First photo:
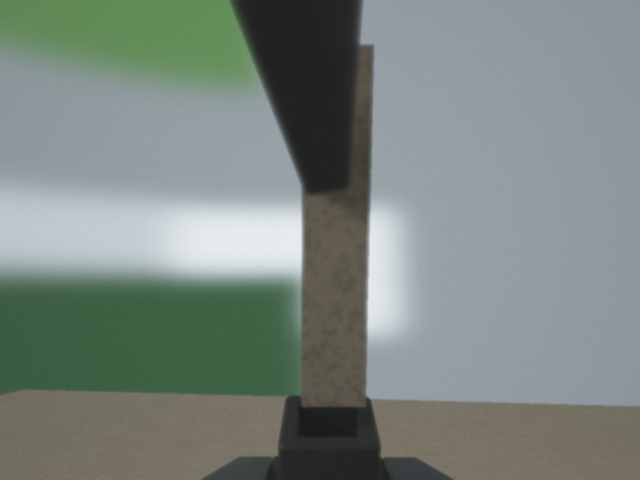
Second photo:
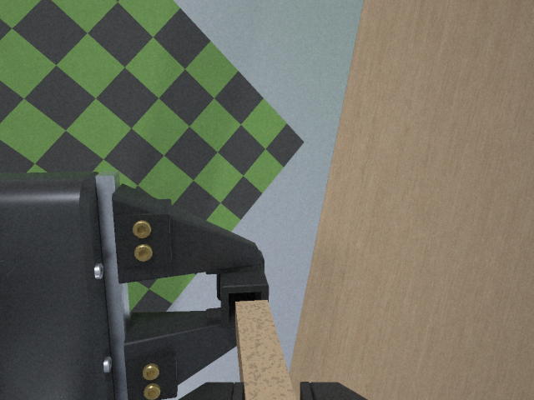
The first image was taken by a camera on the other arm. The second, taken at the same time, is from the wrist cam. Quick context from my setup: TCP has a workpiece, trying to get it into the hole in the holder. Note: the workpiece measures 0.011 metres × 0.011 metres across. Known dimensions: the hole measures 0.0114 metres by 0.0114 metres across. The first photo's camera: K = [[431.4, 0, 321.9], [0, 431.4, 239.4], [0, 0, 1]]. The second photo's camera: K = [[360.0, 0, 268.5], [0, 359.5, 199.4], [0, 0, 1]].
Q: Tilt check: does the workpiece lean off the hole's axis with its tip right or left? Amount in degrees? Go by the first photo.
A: 0°
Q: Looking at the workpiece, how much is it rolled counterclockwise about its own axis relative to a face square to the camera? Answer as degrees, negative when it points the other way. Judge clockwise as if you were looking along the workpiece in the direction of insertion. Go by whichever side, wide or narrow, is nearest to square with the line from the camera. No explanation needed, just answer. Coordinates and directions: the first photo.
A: +2
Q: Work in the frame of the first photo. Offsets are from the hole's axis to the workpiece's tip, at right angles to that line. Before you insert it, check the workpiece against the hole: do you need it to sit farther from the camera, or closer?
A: Closer
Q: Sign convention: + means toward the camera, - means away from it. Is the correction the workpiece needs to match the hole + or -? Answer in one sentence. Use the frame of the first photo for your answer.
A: The correction is +.
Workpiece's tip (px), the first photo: (332, 390)
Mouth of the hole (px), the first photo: (328, 418)
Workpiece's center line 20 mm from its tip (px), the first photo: (334, 284)
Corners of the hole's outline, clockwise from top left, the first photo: (298, 401), (357, 401), (363, 437), (295, 436)
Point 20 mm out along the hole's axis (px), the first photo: (329, 311)
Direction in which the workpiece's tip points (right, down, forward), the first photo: [-0.01, 0.99, 0.14]
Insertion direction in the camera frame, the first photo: [-0.01, 0.99, 0.14]
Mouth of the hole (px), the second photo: (245, 307)
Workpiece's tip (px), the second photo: (251, 315)
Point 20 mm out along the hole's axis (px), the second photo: (250, 341)
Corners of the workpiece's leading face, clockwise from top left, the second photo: (235, 301), (267, 299), (267, 328), (235, 330)
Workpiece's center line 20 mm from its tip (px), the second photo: (258, 351)
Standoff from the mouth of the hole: 4.3 mm
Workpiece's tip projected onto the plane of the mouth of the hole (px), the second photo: (250, 309)
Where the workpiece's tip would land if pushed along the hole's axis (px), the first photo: (332, 412)
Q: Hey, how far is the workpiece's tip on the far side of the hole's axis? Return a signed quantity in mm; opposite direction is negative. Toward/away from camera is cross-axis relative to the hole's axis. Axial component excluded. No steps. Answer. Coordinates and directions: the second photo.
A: +1.0
